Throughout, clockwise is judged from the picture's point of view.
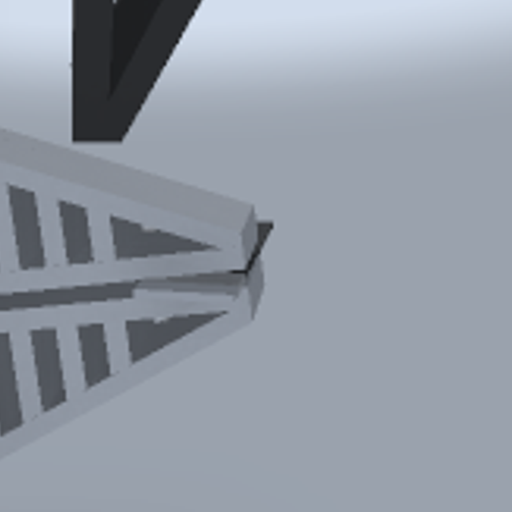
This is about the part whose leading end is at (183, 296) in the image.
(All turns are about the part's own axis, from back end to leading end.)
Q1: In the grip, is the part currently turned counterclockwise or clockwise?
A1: Clockwise
